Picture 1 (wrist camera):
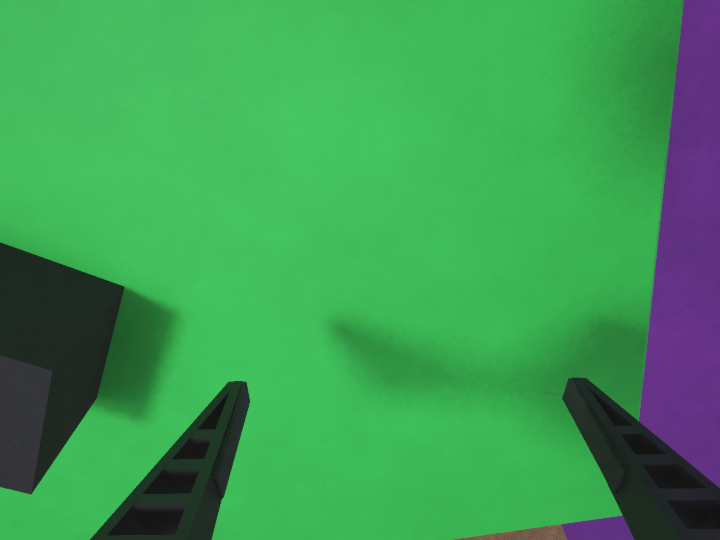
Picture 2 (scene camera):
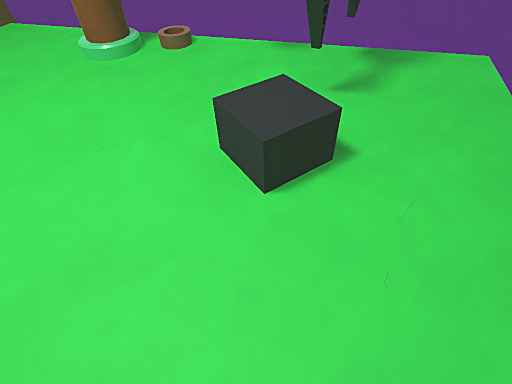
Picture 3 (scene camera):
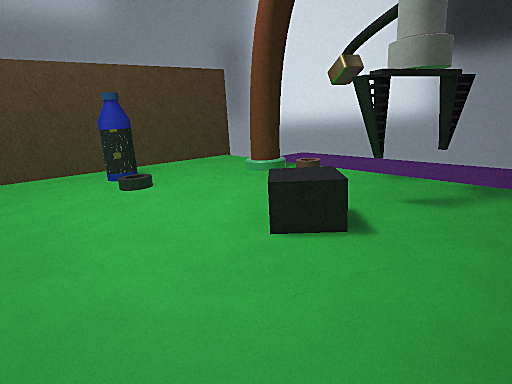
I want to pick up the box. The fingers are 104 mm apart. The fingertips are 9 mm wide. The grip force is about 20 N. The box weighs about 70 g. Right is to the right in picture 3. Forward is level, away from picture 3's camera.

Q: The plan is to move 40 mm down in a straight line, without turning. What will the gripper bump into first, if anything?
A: Nothing
